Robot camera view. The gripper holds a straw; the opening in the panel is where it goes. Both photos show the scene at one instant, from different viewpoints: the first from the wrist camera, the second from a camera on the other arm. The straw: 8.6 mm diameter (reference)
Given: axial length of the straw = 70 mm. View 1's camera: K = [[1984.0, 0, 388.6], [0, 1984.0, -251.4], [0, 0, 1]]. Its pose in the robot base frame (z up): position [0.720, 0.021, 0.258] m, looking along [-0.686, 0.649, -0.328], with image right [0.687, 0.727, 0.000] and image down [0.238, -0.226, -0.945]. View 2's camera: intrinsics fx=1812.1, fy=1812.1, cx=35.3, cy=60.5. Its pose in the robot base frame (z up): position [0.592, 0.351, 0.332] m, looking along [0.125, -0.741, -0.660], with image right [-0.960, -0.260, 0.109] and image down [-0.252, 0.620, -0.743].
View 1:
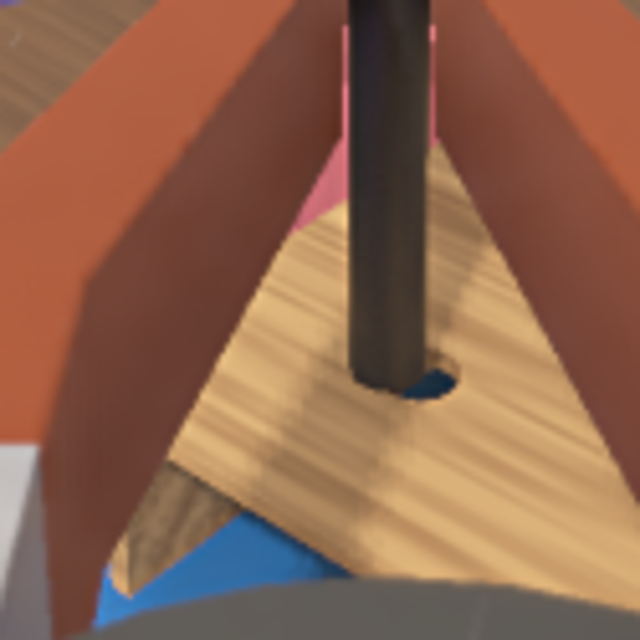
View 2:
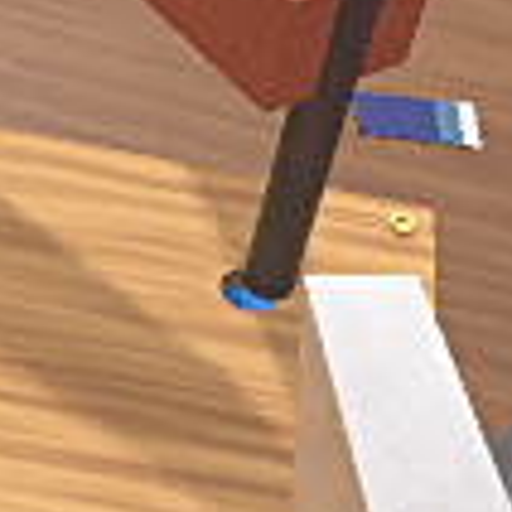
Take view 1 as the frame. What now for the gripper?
Shift the straw 4 mm right. Then slide it straight in.
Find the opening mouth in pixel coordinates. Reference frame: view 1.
(419, 374)
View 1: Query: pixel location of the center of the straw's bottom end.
(387, 367)
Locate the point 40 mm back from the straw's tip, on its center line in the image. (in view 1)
(388, 47)
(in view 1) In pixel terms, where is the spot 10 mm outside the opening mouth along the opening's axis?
(420, 297)
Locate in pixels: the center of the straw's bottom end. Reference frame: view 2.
(268, 280)
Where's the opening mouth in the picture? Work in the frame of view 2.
(248, 290)
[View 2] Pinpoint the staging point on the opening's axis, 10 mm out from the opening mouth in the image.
(260, 247)
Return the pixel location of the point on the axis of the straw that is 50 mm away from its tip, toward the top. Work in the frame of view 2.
(336, 46)
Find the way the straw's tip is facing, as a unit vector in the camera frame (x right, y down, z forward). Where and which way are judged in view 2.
[-0.11, 0.74, 0.66]
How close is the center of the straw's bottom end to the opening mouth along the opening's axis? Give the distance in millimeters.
1 mm
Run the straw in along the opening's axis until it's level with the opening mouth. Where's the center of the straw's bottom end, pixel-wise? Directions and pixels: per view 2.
(267, 283)
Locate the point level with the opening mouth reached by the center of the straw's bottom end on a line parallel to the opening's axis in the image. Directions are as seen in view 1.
(387, 372)
